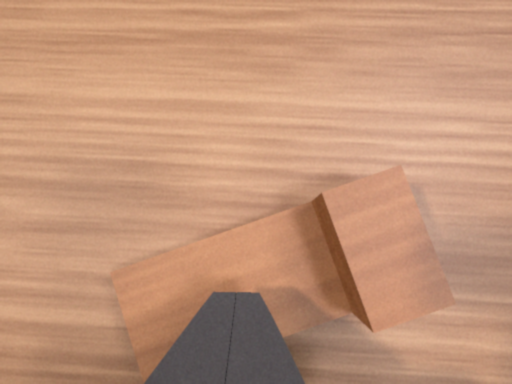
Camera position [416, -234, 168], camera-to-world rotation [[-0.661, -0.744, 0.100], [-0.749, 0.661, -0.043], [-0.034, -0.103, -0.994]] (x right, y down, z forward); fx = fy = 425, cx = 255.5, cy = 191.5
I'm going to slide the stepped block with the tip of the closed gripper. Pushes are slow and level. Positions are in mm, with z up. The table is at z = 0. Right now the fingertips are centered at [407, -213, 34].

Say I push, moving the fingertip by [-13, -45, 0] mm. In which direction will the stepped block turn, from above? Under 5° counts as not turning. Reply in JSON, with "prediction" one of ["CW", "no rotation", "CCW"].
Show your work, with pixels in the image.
The push goes from [237, 302] to [372, 238].
In the image, it goes mostly right.
The center of mass is at [304, 266]. Projected to the push's height, it's at [309, 271].
The push's line passes through the center of mass.
Pushing right, through the center of mass, slides it with almost no turn.
Answer: {"prediction": "no rotation"}
